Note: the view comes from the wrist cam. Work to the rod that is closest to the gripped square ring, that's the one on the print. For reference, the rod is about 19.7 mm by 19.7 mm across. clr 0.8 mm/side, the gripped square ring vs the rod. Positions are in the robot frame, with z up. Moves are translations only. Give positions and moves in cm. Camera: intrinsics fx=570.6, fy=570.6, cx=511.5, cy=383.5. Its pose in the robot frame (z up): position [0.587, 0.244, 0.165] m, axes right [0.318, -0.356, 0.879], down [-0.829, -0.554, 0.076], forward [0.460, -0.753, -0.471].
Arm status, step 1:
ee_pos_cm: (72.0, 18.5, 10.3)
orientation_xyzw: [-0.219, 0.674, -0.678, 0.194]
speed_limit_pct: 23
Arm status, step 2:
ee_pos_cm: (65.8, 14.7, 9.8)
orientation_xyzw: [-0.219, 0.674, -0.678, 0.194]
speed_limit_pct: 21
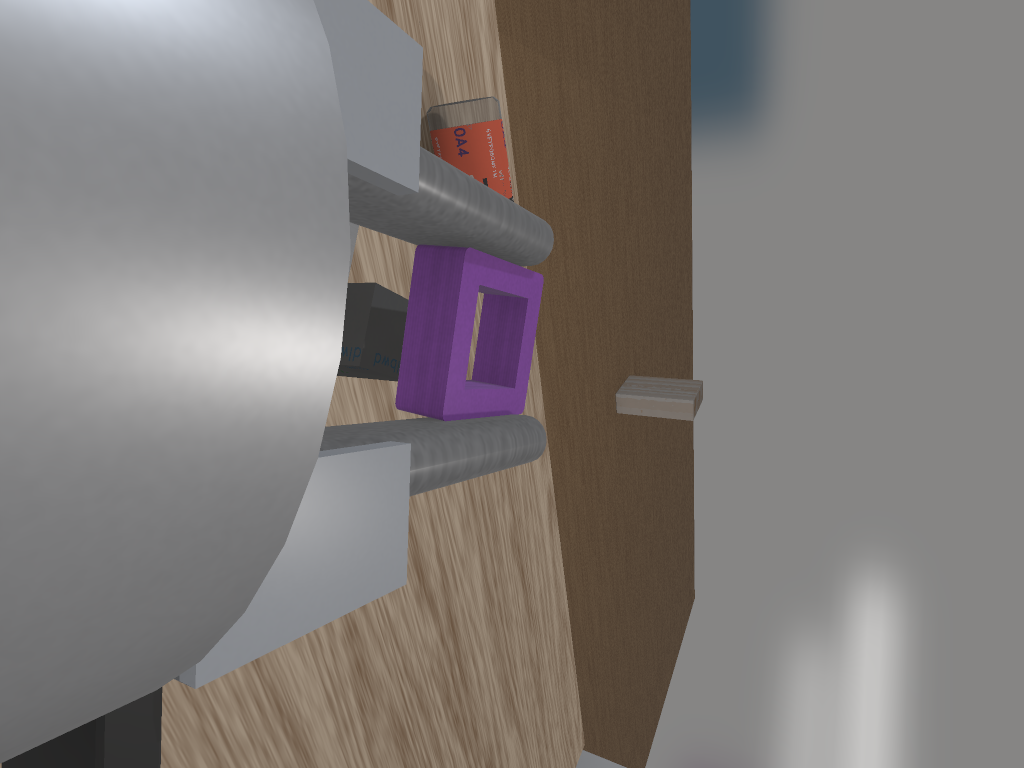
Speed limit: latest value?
21%

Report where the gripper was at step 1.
(72.0, 18.5, 10.3)
